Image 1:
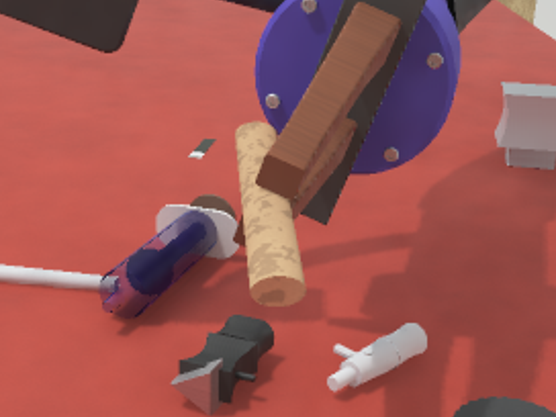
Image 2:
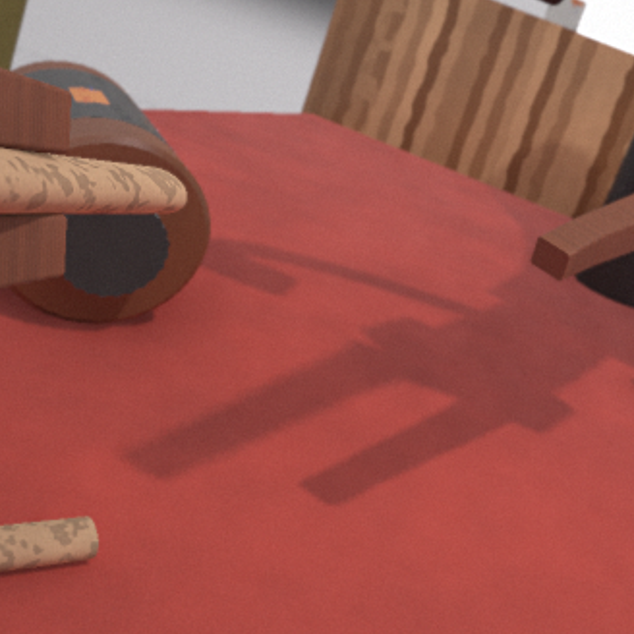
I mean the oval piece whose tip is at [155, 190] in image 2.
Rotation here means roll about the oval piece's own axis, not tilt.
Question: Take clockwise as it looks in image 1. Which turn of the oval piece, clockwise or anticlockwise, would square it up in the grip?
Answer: Clockwise
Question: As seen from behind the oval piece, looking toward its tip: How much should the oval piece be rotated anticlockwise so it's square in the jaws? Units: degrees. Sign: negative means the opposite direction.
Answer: +17
